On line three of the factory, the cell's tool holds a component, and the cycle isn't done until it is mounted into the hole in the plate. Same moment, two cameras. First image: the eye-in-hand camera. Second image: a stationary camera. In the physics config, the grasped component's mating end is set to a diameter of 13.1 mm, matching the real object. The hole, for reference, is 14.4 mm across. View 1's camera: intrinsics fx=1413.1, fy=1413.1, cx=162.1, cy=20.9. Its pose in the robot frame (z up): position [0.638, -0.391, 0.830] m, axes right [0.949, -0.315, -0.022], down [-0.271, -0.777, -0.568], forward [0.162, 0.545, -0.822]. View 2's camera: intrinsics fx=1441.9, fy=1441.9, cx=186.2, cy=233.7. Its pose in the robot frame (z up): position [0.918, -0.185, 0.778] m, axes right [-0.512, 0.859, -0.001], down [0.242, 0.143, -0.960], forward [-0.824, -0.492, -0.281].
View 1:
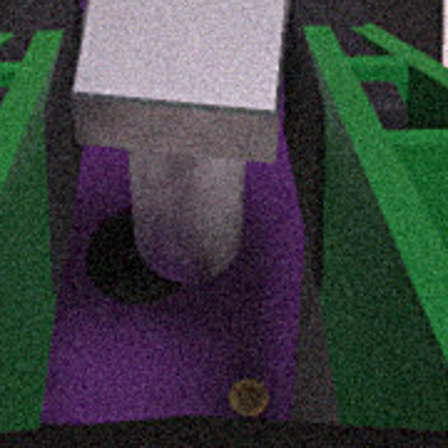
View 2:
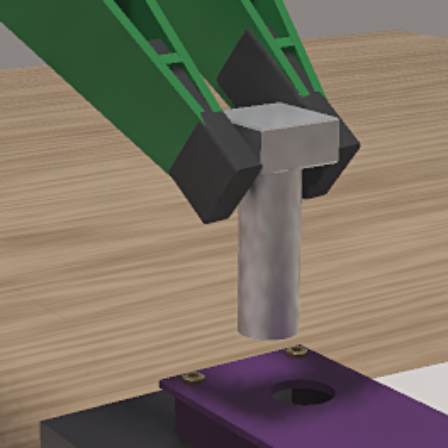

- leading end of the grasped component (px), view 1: x=188, y=233
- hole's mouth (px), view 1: x=139, y=254
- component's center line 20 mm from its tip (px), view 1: x=187, y=153
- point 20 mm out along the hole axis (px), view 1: x=133, y=183
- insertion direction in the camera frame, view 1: [0.02, 0.57, 0.82]
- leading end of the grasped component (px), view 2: x=267, y=329
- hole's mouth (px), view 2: x=302, y=392
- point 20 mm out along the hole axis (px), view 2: x=304, y=304
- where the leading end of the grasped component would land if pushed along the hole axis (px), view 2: x=267, y=394
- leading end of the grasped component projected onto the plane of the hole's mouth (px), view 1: x=189, y=283
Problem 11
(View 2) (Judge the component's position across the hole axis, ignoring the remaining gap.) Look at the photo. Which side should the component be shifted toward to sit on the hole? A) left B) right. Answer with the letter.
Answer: B
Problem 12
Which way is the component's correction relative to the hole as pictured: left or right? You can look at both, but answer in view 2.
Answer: Right
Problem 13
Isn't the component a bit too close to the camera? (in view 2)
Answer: Yes
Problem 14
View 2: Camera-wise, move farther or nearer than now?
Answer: Farther
